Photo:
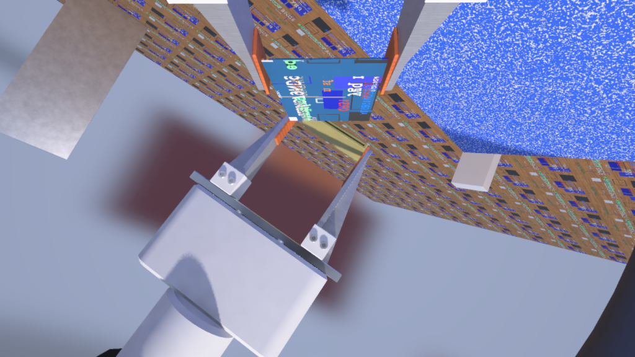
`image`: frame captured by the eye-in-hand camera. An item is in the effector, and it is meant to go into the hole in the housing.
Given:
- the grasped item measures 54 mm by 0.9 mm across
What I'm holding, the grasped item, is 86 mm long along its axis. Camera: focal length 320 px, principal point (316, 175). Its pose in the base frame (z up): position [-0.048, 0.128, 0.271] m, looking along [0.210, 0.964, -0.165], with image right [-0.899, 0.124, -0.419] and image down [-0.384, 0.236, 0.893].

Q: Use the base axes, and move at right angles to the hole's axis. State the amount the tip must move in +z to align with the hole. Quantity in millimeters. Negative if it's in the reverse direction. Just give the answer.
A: 2
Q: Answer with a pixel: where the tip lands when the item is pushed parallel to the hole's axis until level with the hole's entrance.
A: (329, 121)
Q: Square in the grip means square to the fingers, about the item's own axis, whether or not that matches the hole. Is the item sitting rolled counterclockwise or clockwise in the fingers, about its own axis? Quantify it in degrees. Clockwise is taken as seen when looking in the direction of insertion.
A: 1° clockwise
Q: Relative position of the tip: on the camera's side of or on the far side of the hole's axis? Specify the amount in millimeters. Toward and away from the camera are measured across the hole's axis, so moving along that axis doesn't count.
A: 3 mm to the far side
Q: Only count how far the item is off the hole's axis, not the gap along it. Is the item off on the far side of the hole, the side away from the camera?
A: Yes
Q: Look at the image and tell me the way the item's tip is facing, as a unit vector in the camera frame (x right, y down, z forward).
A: [0.07, 0.13, 0.99]
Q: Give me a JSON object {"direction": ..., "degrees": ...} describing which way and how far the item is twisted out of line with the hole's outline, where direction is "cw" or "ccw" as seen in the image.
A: {"direction": "ccw", "degrees": 33}
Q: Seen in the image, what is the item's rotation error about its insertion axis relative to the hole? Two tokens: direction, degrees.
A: anticlockwise 33
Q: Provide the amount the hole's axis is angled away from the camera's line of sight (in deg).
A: 17
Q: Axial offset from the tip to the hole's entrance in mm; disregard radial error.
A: 2 mm
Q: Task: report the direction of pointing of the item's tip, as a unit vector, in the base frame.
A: [0.10, 0.99, -0.07]
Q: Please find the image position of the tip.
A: (329, 120)
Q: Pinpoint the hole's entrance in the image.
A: (331, 124)
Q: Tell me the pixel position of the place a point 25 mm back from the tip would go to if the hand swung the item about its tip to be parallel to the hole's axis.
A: (327, 107)
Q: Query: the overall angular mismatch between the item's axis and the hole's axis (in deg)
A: 1
